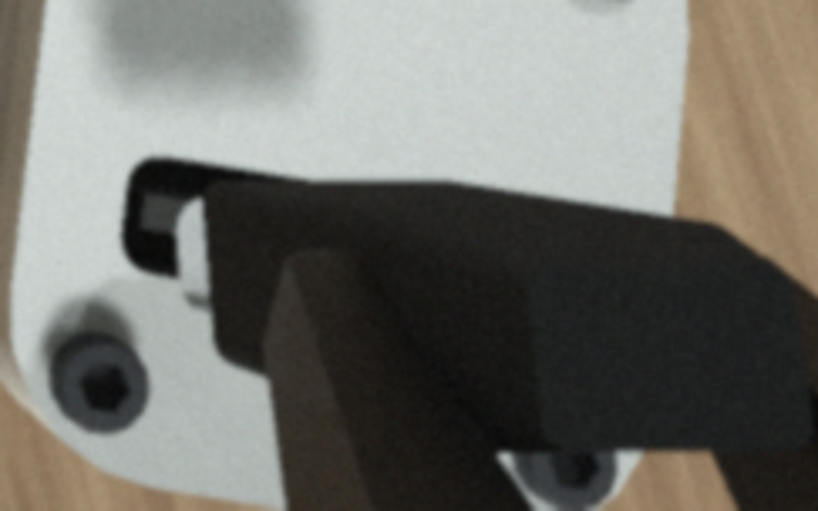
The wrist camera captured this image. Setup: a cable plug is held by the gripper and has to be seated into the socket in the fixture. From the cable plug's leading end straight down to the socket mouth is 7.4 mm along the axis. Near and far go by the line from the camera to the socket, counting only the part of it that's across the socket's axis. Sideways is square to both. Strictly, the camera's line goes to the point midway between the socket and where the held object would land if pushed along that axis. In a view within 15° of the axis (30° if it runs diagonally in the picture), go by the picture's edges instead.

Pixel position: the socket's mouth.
[232, 227]
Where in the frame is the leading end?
[288, 257]
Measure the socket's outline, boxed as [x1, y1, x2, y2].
[116, 149, 348, 305]
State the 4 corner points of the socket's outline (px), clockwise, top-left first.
[129, 149], [348, 185], [335, 305], [116, 269]
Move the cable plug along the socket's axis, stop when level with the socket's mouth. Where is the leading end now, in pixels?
[234, 230]
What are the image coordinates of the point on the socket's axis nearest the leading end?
[286, 254]
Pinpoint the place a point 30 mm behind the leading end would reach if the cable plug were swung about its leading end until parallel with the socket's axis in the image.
[593, 412]
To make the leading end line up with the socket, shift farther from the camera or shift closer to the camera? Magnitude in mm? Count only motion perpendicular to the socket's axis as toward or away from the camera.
Closer, 0.2 mm
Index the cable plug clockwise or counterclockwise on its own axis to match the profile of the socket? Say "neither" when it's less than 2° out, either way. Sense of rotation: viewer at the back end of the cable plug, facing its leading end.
Clockwise
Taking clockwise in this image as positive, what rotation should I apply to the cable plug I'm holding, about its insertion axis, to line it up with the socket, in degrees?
+9°
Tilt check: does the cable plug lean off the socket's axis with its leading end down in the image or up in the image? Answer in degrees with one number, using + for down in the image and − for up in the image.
5
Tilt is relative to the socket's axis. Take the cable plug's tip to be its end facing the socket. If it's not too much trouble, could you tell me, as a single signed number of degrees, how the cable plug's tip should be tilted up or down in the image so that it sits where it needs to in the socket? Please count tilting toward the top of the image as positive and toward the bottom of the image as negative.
+5°
